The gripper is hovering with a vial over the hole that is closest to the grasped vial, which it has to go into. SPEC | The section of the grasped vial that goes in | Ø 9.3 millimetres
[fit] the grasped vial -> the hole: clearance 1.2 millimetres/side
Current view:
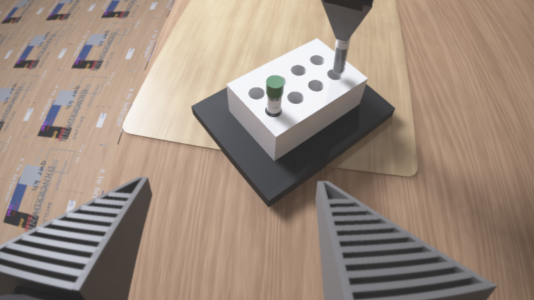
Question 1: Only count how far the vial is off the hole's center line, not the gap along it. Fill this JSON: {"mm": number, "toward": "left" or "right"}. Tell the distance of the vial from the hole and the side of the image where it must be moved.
{"mm": 2, "toward": "left"}
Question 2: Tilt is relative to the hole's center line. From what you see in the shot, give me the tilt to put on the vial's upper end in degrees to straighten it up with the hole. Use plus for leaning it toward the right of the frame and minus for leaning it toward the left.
3°
